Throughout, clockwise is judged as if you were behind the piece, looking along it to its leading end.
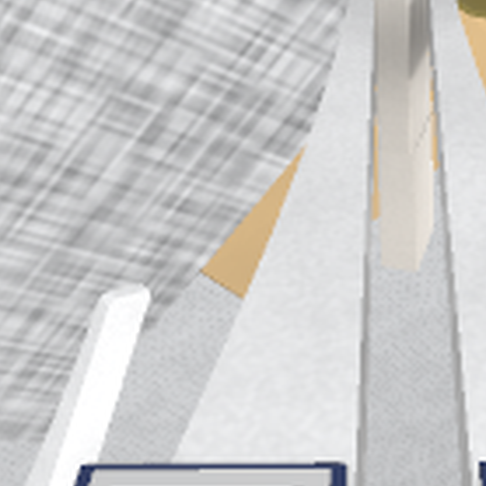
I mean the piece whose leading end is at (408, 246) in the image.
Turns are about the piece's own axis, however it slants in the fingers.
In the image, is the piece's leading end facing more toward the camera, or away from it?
away

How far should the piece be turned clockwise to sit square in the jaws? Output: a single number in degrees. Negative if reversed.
-14.7
